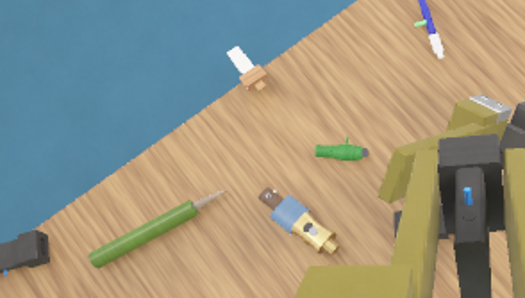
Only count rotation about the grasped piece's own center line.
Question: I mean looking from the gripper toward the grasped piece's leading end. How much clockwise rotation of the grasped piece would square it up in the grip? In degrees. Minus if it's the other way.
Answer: 5
